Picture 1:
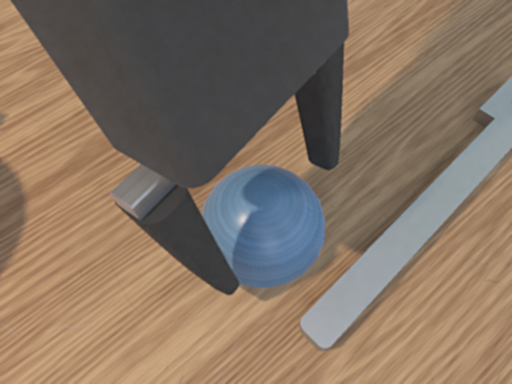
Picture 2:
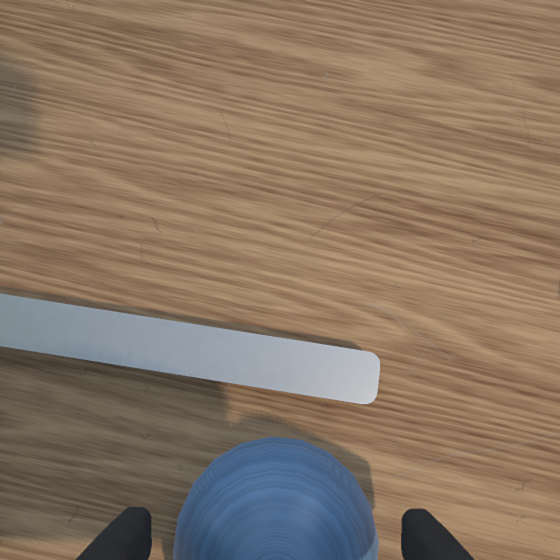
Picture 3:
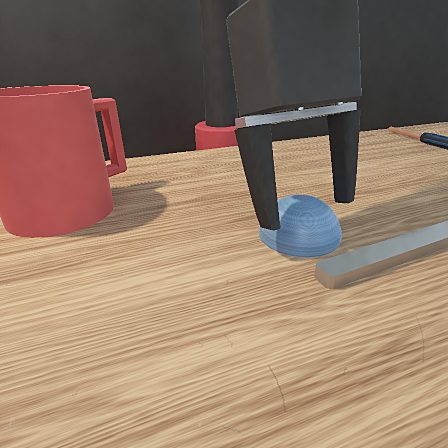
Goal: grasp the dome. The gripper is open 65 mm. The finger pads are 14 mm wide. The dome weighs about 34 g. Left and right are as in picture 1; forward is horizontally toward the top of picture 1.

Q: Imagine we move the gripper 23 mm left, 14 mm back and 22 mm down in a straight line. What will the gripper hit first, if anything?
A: The dome
